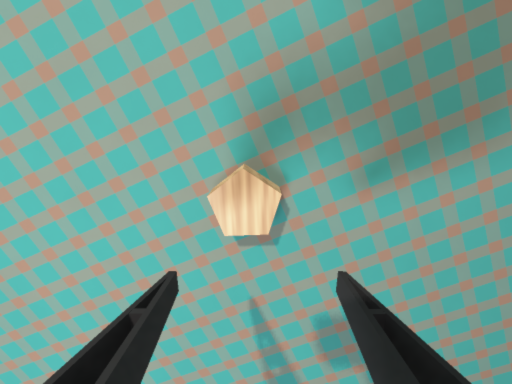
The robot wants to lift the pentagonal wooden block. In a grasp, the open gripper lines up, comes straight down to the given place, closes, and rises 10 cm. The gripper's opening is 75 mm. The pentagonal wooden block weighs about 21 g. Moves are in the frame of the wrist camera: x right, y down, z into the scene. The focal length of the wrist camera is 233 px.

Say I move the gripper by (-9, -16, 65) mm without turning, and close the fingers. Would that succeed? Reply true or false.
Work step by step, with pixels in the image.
Open fingertips: (195, 227) and (295, 227)
Their height above the table: 13 mm
Way in: clear.
The fingers overlap it by 7 mm from their tips.
Width at the pads: 36 mm
Once gripped, the pads press on it about 20° from head-on.
Weight: about 21 g
Center of mass: (245, 202), 19 mm horizontally from the middle of where it's gripped
The pads can hold that.
Answer: true
